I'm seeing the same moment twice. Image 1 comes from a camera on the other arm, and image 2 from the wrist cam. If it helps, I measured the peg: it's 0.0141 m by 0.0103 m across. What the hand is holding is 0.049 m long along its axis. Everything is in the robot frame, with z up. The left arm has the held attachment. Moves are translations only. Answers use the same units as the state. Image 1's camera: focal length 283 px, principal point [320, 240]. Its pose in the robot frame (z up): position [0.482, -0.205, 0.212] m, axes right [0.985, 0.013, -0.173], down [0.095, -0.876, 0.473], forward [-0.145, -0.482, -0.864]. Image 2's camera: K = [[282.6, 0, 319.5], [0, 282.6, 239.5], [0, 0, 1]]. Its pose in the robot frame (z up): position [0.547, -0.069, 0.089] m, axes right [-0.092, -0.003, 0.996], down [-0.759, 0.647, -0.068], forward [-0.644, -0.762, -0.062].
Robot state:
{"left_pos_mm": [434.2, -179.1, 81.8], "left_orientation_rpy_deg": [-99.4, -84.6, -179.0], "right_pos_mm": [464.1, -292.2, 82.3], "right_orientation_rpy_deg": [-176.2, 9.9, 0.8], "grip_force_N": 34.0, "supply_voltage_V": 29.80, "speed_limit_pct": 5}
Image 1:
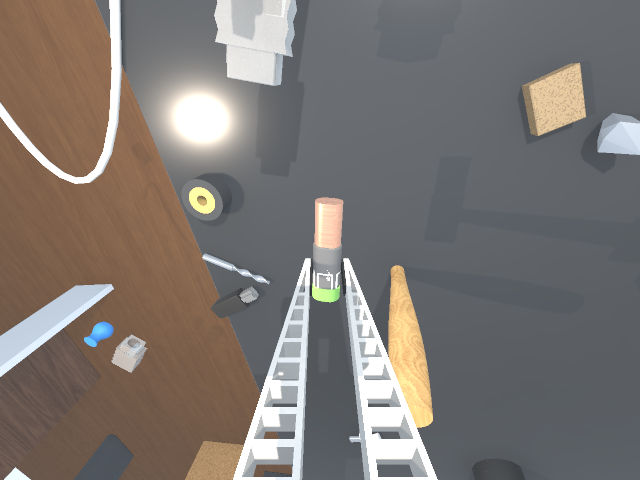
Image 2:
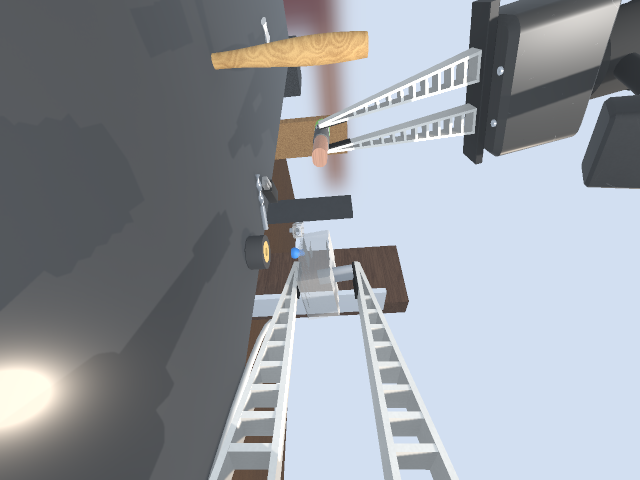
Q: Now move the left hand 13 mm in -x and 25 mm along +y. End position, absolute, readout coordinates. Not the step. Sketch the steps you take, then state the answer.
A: Now at [434.2, -179.1, 81.8]
Move by [-13.0, 25.0, 0.0]
x: 434.2 - 13.0 = 421.2
y: -179.1 + 25.0 = -154.1
z: 81.8 + 0.0 = 81.8
Final answer: [421.2, -154.1, 81.8]
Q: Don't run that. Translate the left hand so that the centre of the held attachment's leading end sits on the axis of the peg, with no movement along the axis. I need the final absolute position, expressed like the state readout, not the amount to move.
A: [469.0, -179.0, 83.1]
